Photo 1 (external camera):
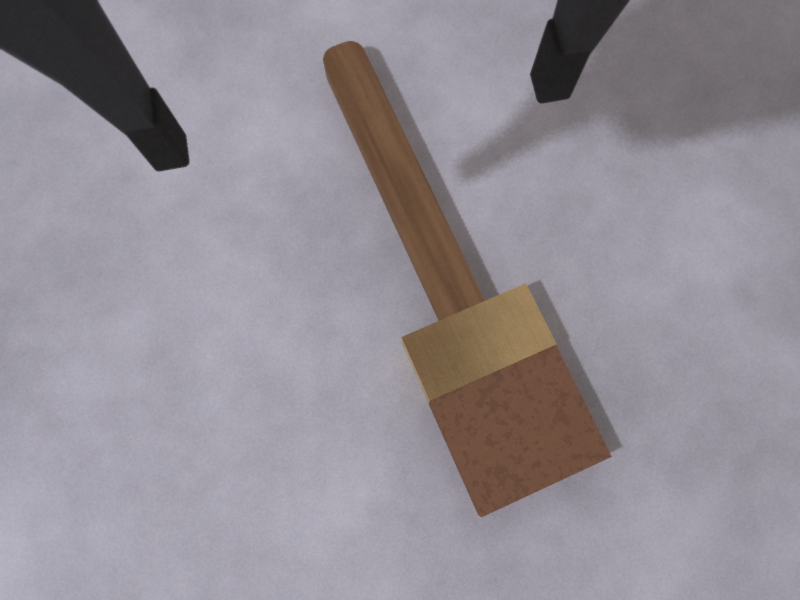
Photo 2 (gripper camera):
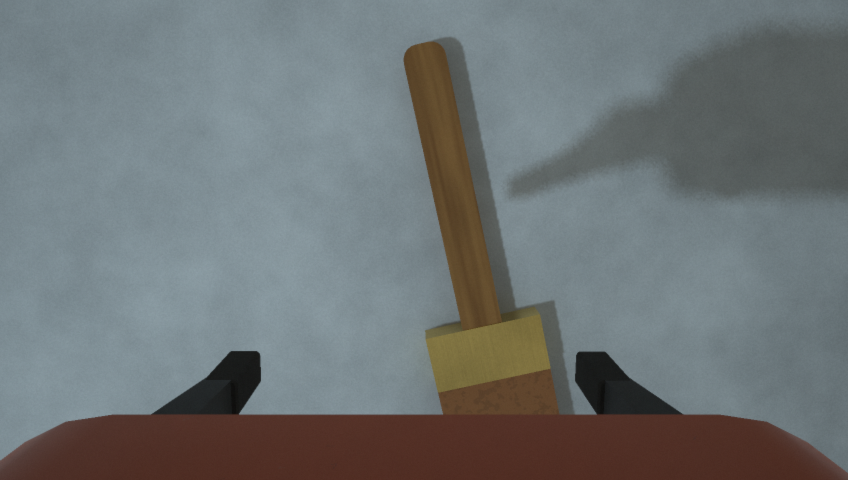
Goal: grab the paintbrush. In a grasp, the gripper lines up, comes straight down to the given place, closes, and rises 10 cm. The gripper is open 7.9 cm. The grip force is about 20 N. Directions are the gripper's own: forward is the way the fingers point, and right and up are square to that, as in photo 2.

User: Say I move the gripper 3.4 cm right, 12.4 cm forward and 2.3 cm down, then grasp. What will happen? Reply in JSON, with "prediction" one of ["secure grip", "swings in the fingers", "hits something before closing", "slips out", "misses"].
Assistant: {"prediction": "secure grip"}

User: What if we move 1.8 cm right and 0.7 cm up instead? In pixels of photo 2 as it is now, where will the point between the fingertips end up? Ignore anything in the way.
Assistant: [491, 341]

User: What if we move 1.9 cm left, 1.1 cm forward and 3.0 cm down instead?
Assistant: [351, 455]

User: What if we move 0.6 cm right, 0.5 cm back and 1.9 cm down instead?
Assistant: [440, 446]

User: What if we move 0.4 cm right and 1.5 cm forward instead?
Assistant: [433, 347]
